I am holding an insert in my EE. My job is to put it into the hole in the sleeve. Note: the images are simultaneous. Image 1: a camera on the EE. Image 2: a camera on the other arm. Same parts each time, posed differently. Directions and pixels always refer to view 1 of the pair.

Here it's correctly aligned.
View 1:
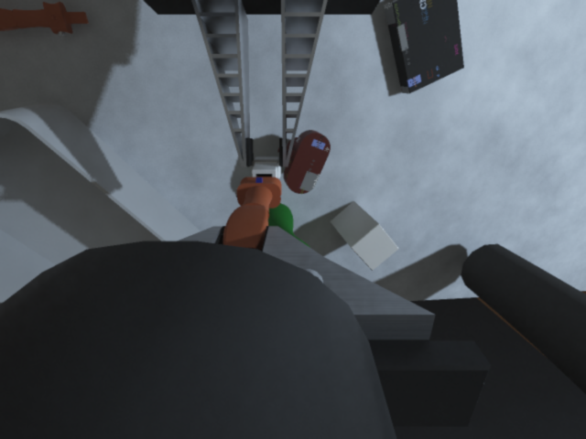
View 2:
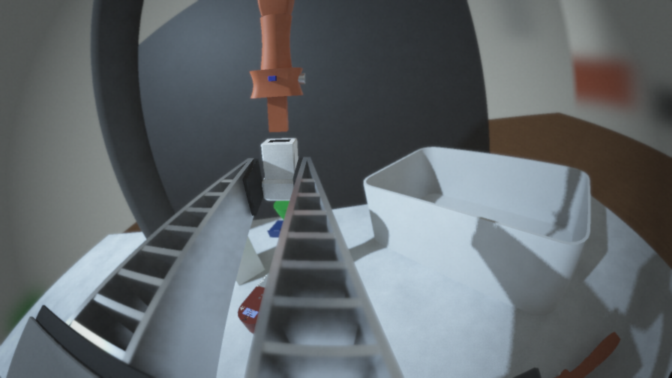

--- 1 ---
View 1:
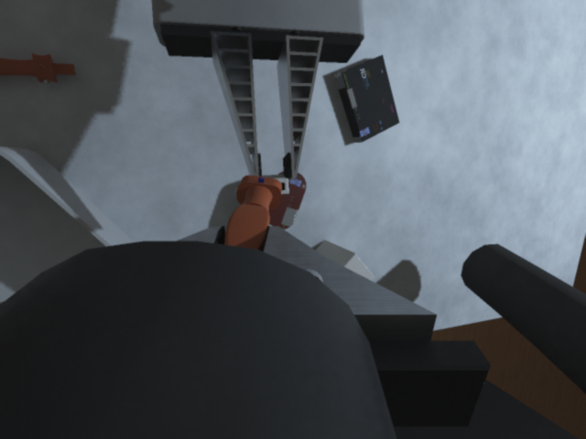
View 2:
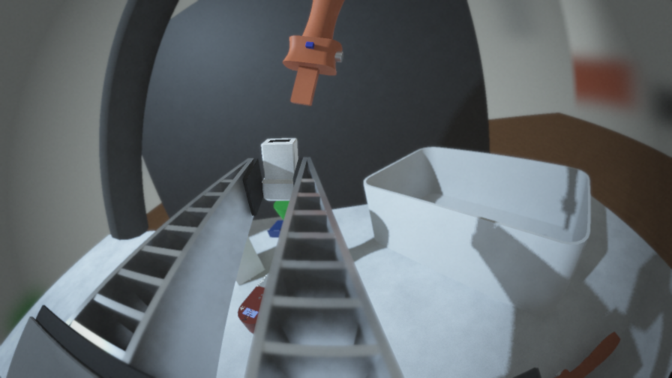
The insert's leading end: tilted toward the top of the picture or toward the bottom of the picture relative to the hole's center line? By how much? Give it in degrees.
14.2° up
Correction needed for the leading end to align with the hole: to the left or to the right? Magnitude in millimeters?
9.9 mm right
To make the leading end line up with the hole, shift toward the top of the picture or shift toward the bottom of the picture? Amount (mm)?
4.7 mm down
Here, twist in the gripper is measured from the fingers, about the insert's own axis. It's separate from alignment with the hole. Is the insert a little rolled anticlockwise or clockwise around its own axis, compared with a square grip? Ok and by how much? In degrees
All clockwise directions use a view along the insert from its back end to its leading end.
8.8° clockwise
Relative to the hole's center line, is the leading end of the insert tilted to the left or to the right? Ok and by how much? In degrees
11.9° right
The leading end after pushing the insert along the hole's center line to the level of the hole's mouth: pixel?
(260, 178)

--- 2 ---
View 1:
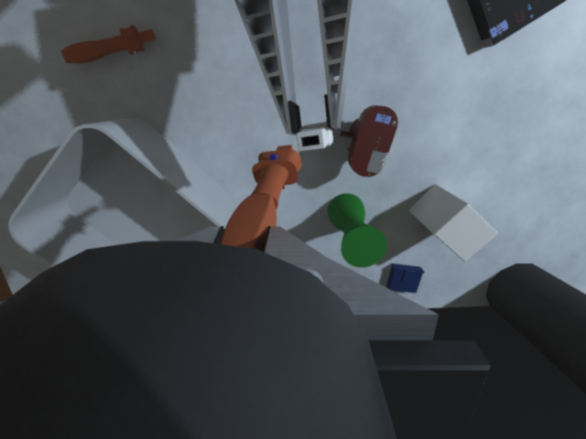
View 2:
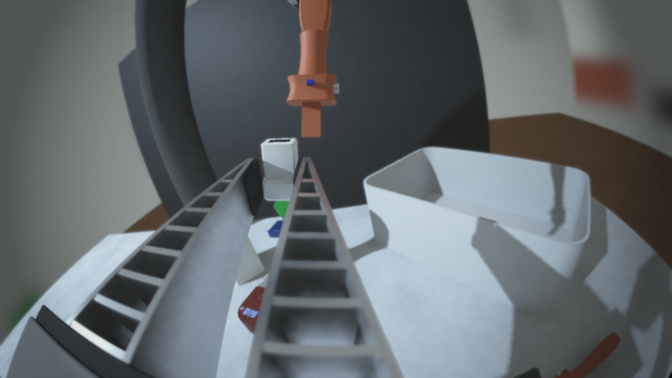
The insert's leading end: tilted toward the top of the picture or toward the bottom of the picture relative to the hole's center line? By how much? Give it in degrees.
17.1° up
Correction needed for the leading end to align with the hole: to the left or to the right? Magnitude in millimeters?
12.0 mm right
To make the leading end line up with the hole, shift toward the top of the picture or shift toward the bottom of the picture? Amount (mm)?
3.7 mm up
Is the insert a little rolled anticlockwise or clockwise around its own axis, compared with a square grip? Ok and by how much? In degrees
11.0° anticlockwise
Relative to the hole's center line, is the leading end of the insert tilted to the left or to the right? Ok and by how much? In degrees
2.0° left
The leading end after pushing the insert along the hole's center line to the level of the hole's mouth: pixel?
(286, 147)

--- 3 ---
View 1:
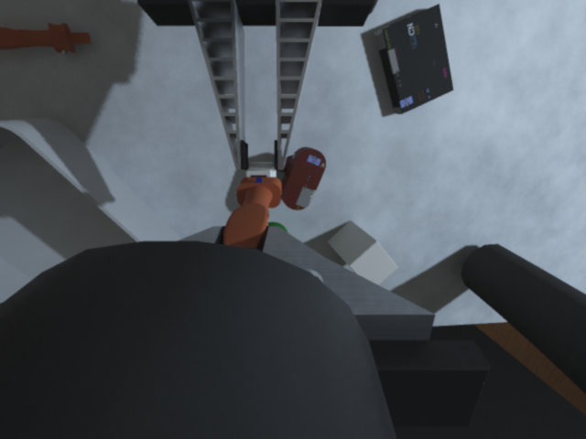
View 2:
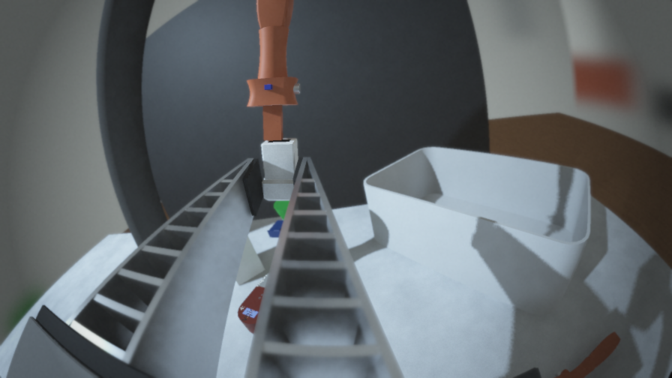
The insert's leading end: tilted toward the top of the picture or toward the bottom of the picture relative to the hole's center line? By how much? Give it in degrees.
6.4° up
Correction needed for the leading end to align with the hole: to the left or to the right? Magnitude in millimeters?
2.5 mm left
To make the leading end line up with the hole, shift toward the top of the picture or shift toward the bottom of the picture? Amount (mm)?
0.2 mm up
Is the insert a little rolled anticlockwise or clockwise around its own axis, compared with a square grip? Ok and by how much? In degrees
0.0°
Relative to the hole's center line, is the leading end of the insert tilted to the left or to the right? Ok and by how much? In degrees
0.6° right
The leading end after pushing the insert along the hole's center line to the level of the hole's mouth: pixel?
(263, 179)
